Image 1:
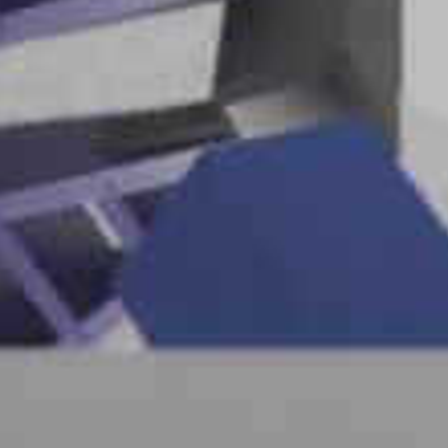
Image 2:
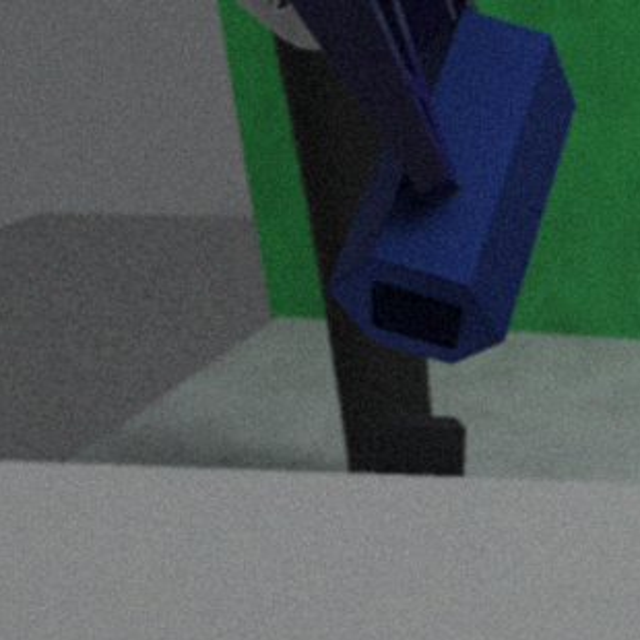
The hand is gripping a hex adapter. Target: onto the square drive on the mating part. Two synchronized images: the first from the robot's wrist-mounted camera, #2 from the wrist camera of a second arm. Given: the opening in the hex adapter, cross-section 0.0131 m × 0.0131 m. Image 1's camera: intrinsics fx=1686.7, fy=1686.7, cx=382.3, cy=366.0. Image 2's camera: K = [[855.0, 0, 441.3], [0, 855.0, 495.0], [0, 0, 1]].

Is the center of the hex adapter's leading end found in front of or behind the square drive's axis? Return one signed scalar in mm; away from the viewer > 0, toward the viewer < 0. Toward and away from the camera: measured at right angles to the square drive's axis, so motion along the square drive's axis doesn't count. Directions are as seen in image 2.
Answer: -2.0

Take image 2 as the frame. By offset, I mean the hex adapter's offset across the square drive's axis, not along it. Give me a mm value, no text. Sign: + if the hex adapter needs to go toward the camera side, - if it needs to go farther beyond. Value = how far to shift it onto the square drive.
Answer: -2.0

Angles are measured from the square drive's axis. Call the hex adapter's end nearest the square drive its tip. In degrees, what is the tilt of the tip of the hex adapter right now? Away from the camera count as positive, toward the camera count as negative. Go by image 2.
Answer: -25.0°

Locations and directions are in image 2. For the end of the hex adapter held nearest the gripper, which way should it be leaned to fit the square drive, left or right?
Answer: left

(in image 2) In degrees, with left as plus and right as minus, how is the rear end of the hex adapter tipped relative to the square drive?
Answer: -15.1°
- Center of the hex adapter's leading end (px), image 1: (266,241)
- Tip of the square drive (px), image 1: (305,135)
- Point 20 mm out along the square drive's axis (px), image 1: (292,300)
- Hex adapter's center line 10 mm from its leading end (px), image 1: (323,329)
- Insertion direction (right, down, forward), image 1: [0.02, -0.72, 0.70]
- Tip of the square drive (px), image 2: (421,416)
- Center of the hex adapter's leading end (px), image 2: (415,317)
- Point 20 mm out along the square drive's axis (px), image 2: (426,275)
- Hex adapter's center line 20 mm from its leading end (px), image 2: (454,203)
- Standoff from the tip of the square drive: 14.0 mm
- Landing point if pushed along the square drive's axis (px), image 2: (411,416)
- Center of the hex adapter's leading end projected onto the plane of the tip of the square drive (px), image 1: (277,130)

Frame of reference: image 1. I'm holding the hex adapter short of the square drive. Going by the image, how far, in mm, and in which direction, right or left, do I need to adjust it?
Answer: 2.4 mm, right

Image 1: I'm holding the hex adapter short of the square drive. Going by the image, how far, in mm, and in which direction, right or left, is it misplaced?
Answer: 2.4 mm, left

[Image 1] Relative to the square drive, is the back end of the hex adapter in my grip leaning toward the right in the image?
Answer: Yes
